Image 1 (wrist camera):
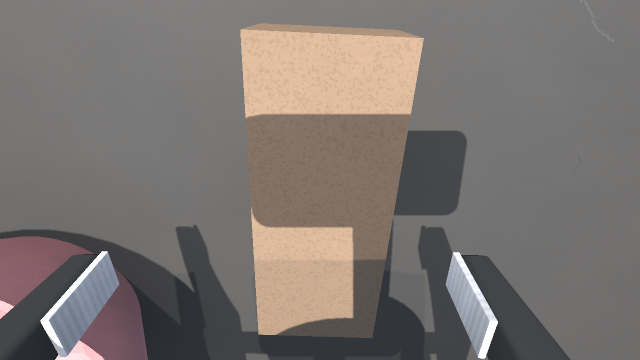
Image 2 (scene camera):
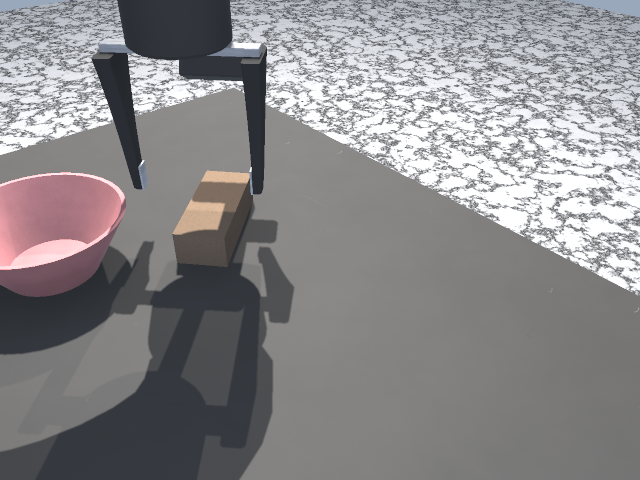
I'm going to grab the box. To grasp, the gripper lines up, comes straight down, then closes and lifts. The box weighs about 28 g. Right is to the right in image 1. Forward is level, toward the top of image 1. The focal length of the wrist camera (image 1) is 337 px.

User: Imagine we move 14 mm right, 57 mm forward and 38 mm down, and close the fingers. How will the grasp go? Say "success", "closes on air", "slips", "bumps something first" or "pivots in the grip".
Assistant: success
